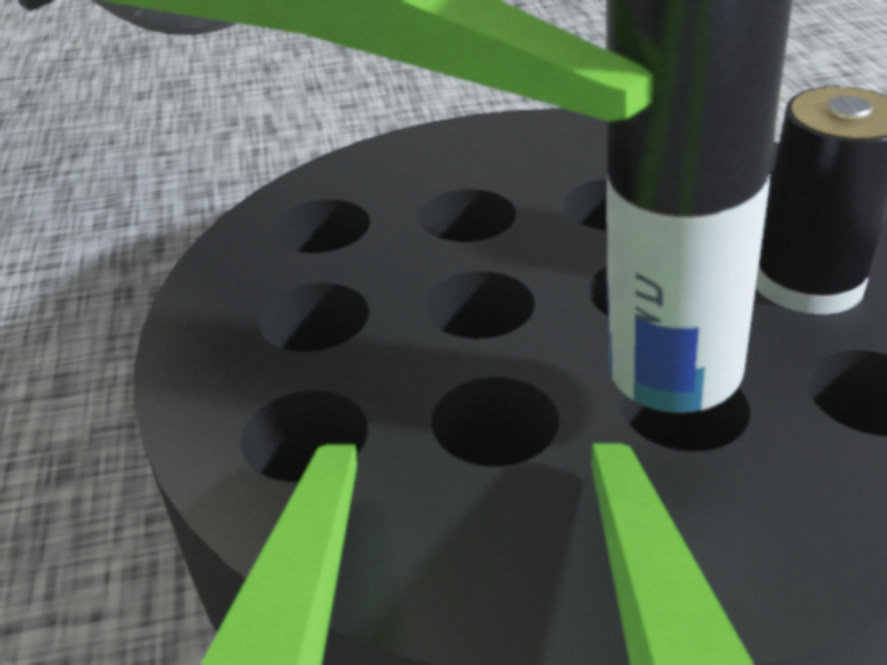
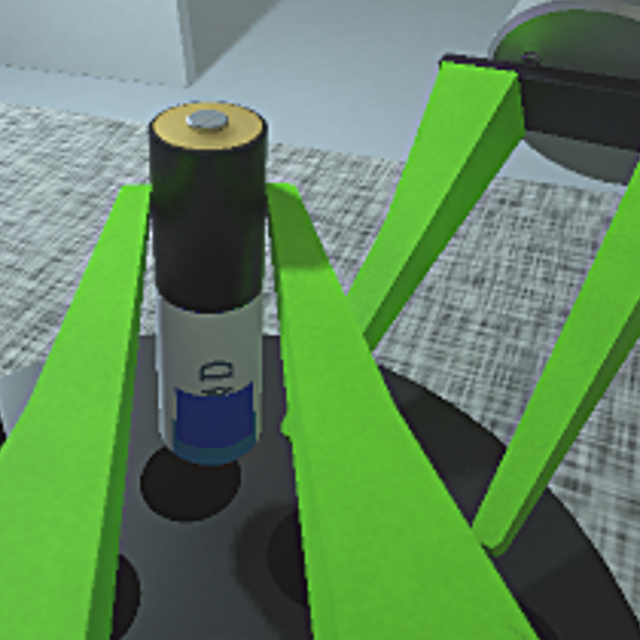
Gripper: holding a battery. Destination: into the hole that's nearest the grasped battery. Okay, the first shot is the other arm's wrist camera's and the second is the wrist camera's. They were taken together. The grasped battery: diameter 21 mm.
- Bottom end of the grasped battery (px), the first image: (675, 364)
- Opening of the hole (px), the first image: (684, 405)
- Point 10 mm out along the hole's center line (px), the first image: (691, 361)
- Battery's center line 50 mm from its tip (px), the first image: (692, 84)
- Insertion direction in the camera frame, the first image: [0.05, 0.76, 0.65]
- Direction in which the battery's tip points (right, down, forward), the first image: [0.12, 0.71, 0.70]
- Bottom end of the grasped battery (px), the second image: (210, 425)
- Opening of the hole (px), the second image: (190, 477)
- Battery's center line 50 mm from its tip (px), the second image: (208, 222)
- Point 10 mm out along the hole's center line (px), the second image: (184, 443)
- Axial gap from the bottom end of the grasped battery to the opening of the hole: 13.5 mm
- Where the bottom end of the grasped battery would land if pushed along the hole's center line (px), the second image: (216, 472)
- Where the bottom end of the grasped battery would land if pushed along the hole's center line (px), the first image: (666, 424)
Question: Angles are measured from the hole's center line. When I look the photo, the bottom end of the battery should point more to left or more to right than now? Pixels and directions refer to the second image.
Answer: right
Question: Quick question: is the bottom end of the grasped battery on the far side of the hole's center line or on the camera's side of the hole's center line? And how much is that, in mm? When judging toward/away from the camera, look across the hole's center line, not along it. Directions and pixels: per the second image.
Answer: Far side, 0.1 mm
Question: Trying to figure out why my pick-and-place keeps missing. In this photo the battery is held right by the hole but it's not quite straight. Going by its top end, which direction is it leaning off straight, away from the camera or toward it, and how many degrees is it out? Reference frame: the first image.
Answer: Toward the camera, 5°
